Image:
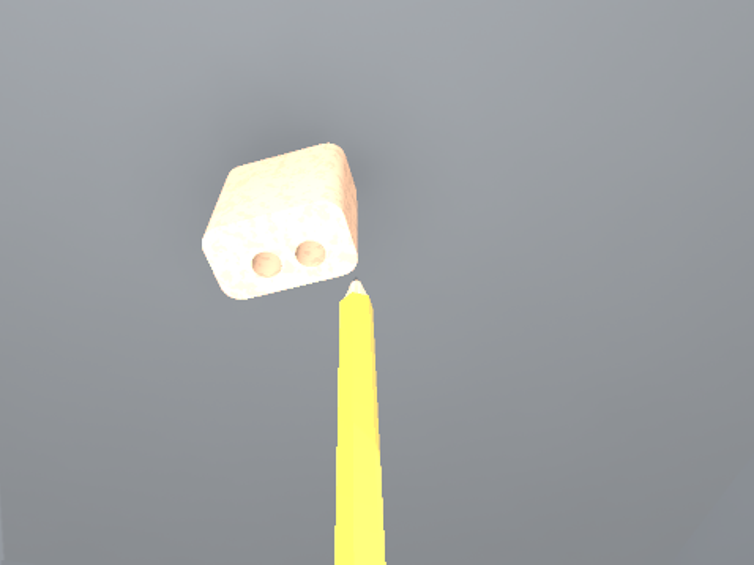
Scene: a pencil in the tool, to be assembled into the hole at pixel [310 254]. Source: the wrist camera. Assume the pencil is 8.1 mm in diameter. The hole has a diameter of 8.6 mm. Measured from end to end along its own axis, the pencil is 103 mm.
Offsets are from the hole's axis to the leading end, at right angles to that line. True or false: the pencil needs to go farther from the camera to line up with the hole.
True

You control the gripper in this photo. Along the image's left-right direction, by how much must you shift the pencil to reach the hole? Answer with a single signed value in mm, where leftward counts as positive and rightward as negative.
+12.4 mm

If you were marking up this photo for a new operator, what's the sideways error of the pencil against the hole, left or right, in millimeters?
Right, 12.4 mm

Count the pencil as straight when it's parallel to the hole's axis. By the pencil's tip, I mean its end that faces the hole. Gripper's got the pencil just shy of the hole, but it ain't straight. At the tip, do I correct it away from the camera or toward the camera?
Away

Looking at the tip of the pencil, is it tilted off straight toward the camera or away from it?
Toward
